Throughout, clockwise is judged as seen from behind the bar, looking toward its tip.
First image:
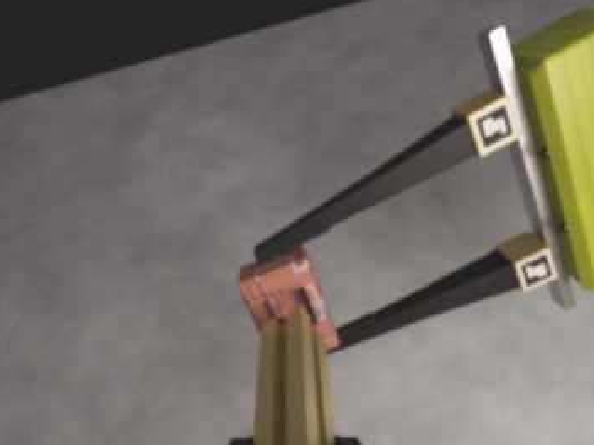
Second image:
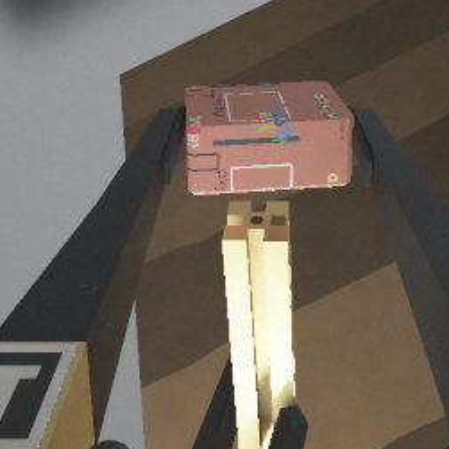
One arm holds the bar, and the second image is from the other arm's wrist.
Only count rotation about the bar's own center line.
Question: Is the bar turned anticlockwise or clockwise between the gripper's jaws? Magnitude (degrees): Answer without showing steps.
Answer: 32° anticlockwise
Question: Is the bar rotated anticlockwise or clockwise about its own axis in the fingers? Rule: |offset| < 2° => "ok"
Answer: anticlockwise
